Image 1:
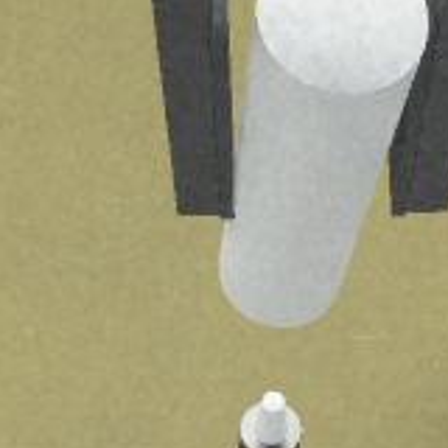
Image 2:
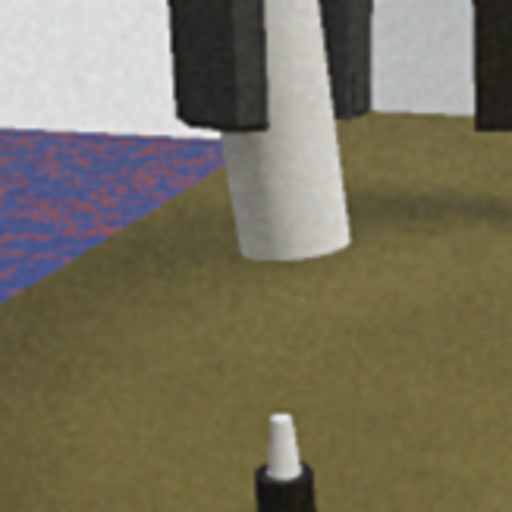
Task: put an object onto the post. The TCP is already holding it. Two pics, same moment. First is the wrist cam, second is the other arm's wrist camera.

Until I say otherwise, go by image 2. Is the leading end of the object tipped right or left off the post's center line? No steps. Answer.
right
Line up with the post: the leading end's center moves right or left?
left
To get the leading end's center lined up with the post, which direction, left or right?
left
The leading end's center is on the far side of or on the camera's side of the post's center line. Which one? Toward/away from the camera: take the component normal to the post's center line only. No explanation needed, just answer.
camera's side
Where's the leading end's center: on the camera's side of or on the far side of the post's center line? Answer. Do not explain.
camera's side
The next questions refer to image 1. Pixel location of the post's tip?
(273, 401)
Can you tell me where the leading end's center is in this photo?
(280, 271)
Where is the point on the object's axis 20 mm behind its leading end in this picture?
(303, 176)
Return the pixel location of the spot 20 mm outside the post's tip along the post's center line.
(280, 325)
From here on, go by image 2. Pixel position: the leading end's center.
(295, 247)
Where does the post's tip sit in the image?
(281, 418)
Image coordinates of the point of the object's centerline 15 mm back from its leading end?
(277, 130)
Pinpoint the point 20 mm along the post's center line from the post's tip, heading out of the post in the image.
(273, 282)
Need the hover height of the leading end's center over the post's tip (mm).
25
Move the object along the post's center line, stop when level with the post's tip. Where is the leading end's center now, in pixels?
(304, 422)
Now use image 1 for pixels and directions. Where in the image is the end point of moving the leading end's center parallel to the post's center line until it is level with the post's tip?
(271, 375)
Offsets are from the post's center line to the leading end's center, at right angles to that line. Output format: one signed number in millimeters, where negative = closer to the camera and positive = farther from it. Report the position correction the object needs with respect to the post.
-4
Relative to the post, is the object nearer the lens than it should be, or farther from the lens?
Farther
